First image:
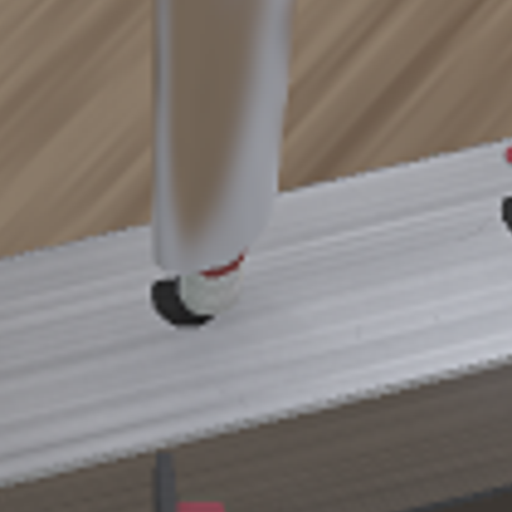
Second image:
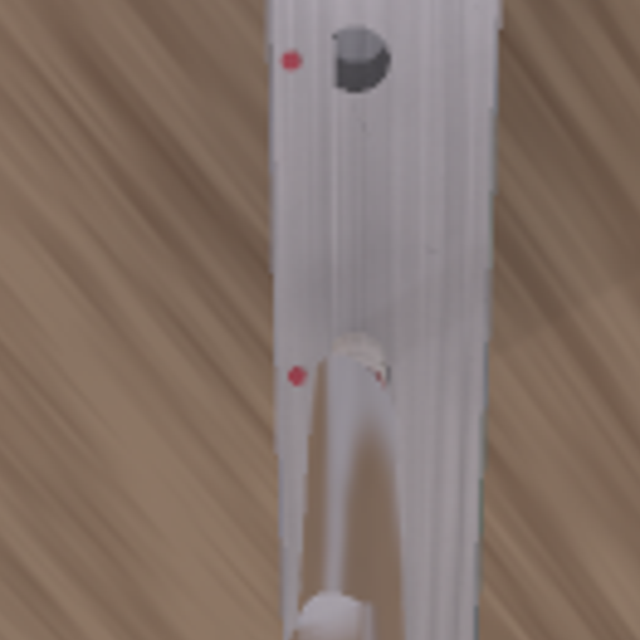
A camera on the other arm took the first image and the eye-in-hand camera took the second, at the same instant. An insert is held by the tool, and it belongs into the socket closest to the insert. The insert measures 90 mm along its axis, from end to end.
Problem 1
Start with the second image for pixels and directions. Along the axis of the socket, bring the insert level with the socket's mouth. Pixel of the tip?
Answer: [356, 356]
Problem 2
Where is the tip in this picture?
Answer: [356, 357]
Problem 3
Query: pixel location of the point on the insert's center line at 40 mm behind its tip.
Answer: [353, 557]
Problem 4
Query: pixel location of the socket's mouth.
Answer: [356, 375]
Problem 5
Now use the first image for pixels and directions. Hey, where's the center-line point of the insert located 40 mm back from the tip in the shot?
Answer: [223, 44]
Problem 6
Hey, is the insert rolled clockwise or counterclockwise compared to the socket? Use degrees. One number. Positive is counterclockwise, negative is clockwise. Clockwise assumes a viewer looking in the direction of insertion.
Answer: 24
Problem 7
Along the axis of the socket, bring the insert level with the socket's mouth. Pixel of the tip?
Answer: [209, 289]
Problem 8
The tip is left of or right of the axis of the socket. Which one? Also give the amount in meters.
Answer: right, 0.002 m
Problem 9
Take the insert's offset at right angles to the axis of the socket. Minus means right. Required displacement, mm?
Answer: 2 mm
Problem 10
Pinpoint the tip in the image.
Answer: [209, 288]
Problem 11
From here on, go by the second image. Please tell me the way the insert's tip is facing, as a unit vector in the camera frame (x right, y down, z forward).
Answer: [0.00, -0.58, 0.82]
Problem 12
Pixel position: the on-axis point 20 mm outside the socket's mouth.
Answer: [355, 463]
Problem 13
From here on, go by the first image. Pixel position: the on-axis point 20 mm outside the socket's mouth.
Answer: [193, 186]
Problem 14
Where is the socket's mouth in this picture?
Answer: [187, 294]
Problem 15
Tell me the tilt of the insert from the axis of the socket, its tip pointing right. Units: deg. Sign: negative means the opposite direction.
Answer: 1
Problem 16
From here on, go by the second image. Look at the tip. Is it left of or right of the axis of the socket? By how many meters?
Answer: 0.000 m
